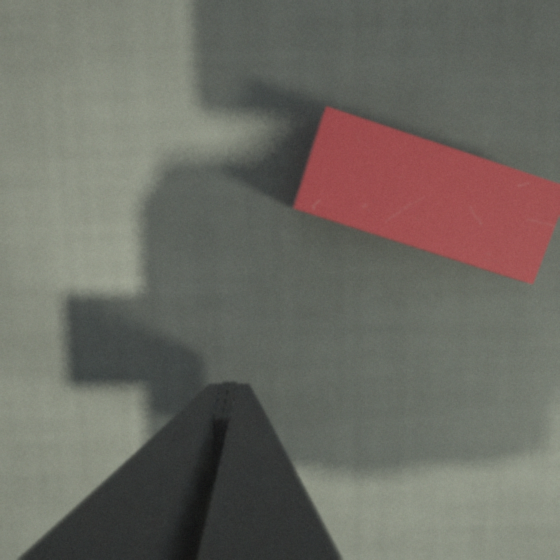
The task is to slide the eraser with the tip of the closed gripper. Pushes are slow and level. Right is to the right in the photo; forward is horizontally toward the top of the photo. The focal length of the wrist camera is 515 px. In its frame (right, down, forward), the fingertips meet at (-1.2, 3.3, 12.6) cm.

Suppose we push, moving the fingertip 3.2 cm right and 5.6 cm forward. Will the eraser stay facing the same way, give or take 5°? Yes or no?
No

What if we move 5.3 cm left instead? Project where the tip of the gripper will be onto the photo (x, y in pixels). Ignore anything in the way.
(12, 414)
